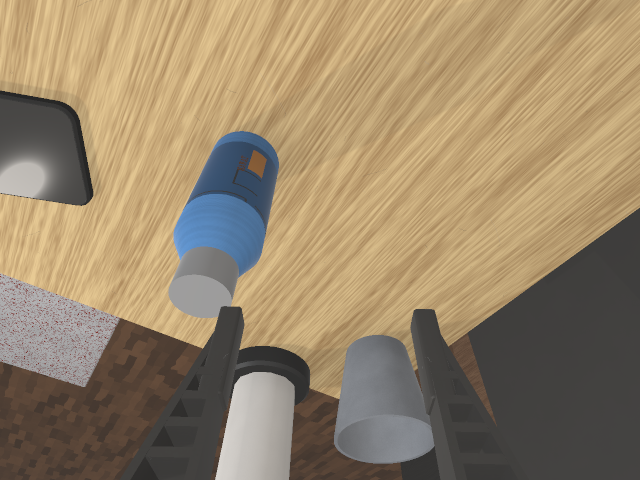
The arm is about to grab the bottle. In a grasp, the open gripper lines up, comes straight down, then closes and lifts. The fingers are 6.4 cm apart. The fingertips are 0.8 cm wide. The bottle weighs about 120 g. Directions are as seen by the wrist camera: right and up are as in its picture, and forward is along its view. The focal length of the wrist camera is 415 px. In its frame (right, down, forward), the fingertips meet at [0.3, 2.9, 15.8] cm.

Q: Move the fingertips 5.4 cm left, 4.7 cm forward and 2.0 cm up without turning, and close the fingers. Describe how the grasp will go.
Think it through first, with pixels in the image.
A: Open fingertips: [150, 258] and [279, 260]
Their height above the table: 9.9 cm
Way in: clear.
The fingers overlap it by 2.6 cm from their tips.
Width at the pads: 3.2 cm
Once gripped, the pads press on it about 25° from head-on.
Weight: about 120 g
Center of mass: [230, 207], 0.0 cm horizontally from the middle of where it's gripped
The pads can hold that.
Answer: It's held firmly, and lifts cleanly.
